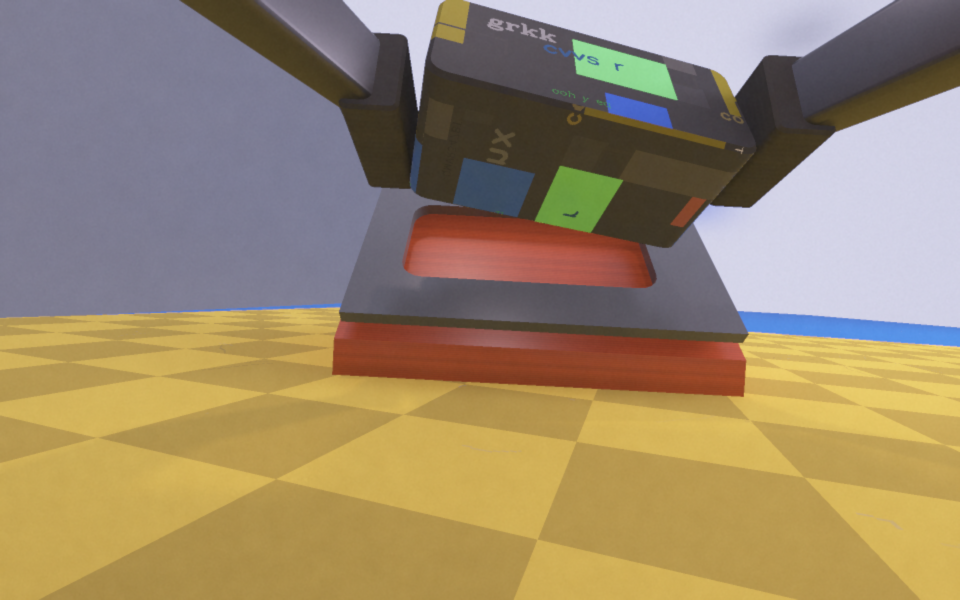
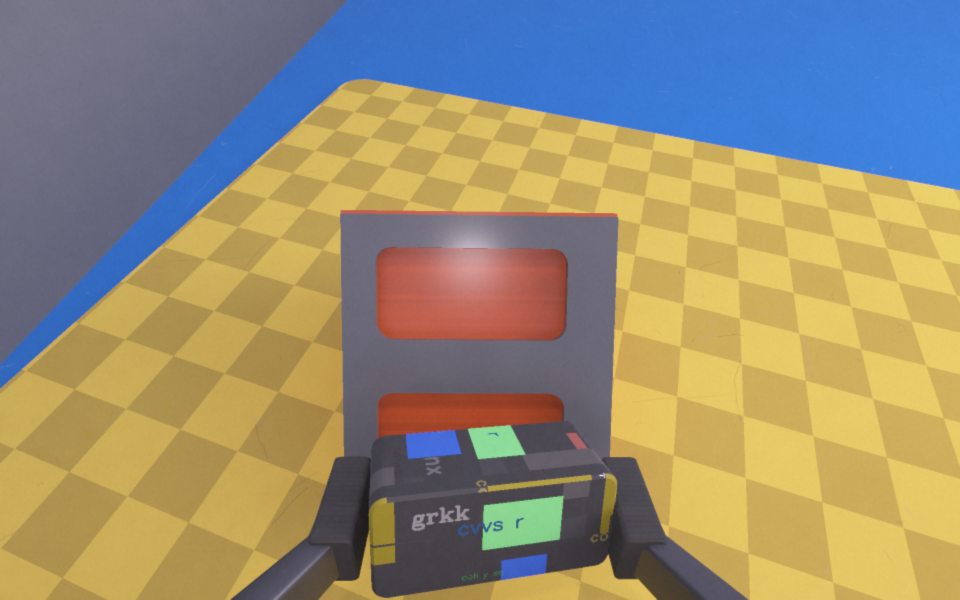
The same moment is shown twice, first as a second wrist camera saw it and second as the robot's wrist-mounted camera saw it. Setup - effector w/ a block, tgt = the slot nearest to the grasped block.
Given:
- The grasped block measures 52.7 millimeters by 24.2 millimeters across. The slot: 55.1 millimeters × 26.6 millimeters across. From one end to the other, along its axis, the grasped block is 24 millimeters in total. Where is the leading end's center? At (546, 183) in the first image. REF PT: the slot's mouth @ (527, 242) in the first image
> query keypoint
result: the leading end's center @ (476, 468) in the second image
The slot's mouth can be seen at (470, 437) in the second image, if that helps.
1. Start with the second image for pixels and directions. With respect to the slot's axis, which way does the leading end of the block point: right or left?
Left
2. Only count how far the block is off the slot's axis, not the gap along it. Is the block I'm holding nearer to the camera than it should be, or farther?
It's farther than it should be.
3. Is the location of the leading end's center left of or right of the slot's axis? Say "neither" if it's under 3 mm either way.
neither
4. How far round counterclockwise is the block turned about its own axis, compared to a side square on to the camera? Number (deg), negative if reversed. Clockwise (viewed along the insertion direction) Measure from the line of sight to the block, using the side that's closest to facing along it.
-17.3
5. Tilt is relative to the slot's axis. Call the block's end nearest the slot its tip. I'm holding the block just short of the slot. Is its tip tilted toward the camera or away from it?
Toward the camera.
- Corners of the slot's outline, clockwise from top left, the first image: (416, 203), (635, 215), (661, 289), (398, 275)
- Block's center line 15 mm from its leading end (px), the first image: (575, 118)
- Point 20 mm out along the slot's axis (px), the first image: (539, 163)
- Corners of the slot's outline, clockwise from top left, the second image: (376, 392), (564, 393), (562, 480), (377, 480)
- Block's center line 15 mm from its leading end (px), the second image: (489, 508)
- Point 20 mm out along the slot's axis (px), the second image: (470, 468)
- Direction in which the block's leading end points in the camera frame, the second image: [-0.20, -0.25, 0.95]
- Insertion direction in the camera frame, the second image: [-0.02, -0.09, 1.00]
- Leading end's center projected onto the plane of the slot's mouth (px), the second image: (476, 442)
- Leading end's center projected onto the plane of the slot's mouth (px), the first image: (535, 247)
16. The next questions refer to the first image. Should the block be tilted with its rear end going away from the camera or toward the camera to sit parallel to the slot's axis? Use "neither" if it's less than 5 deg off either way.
Away
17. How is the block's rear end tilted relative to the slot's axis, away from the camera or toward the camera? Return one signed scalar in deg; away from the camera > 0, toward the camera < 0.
-8.3
